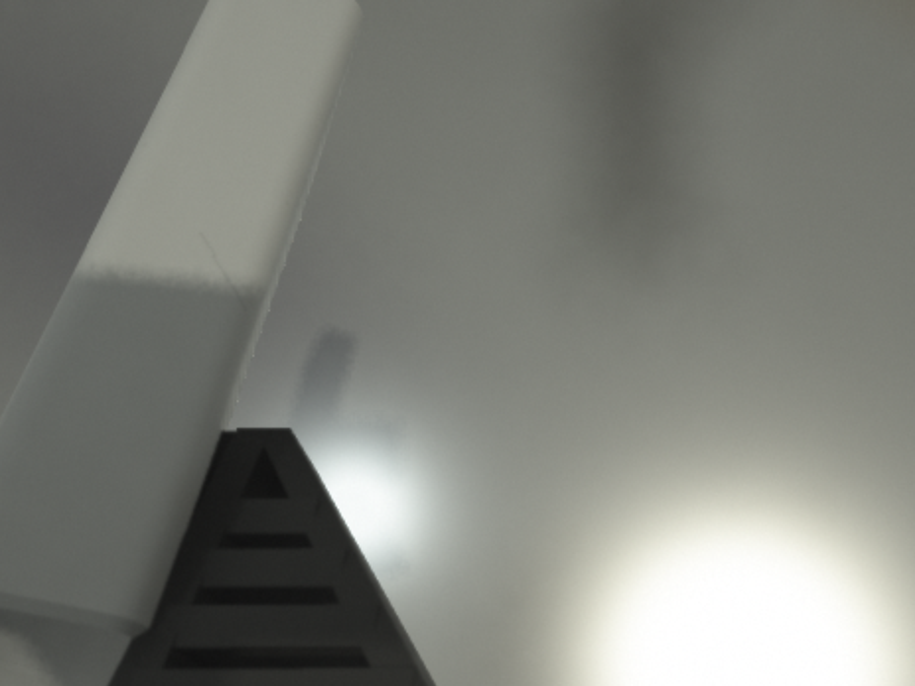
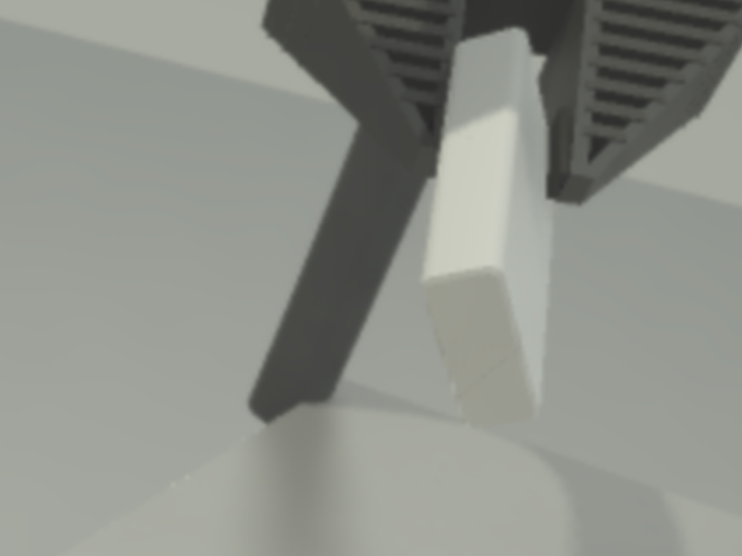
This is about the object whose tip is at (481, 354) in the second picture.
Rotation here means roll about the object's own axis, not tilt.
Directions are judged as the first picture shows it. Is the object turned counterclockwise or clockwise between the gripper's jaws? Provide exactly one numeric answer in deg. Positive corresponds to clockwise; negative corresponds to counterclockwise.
31
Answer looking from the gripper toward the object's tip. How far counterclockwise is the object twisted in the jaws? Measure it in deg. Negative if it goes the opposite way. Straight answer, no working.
-31
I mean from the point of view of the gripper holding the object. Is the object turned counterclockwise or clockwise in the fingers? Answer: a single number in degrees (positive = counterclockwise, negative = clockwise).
-31
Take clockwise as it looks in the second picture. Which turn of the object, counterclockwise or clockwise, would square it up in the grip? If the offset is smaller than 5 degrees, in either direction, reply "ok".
clockwise
